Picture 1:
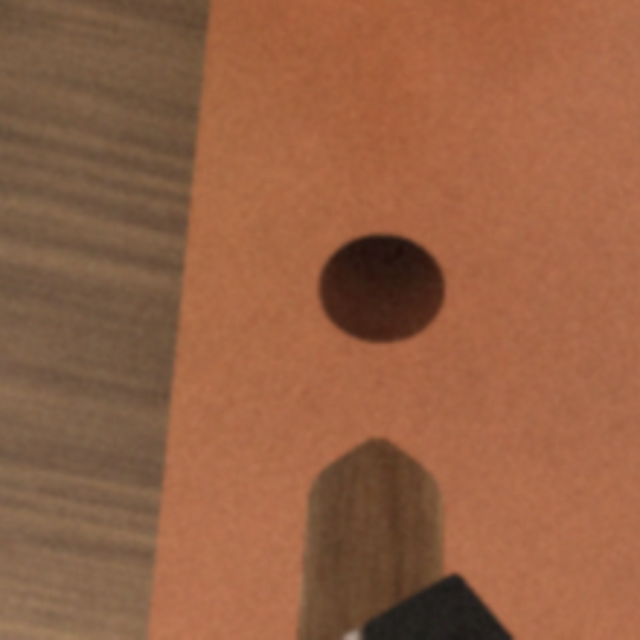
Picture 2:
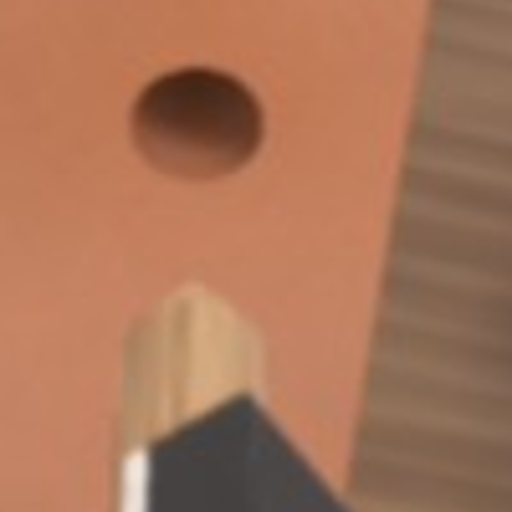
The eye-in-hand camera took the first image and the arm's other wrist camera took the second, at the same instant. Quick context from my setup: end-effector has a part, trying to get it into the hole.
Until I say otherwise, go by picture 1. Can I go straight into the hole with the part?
Yes. It's lined up and straight, so guide it straight in.
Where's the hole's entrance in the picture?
(381, 289)
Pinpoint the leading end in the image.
(376, 457)
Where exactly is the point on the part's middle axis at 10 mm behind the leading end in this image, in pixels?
(373, 557)
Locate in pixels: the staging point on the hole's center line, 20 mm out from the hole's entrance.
(375, 458)
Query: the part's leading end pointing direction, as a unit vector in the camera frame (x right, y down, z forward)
[-0.02, -0.38, 0.93]
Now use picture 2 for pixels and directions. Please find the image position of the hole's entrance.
(196, 125)
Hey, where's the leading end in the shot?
(192, 305)
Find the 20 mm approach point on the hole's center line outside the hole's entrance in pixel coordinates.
(193, 309)
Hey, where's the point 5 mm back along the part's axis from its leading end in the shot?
(191, 358)
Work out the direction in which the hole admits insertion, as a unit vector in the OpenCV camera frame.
[-0.02, -0.38, 0.93]
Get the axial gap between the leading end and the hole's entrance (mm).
19.7 mm
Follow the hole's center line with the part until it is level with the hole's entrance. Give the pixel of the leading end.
(195, 124)
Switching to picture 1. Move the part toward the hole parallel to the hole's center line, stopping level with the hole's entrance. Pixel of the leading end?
(382, 290)
